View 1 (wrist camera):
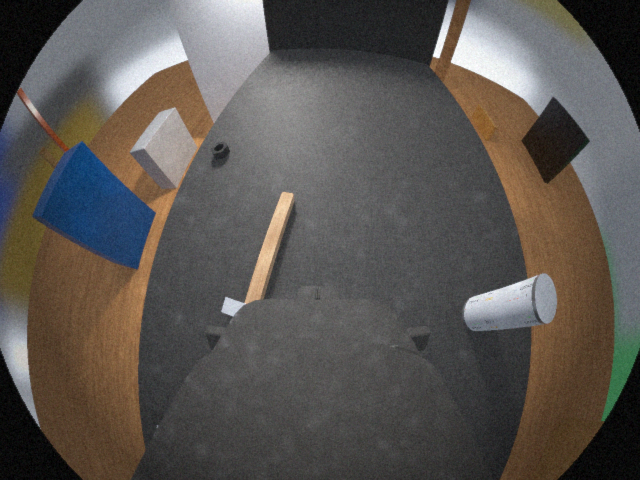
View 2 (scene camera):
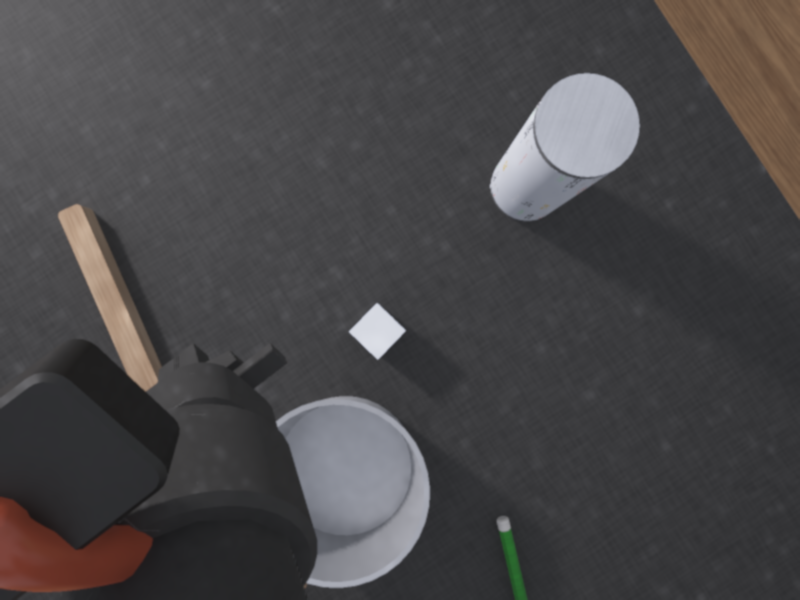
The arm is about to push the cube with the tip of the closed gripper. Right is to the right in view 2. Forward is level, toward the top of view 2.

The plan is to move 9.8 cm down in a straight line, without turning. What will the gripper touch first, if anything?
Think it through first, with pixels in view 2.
Path of the gripper's tip: (183, 362) to (241, 349)
Height above the table: 14.1 cm to 4.4 cm
Nothing is in the way.
Answer: Nothing
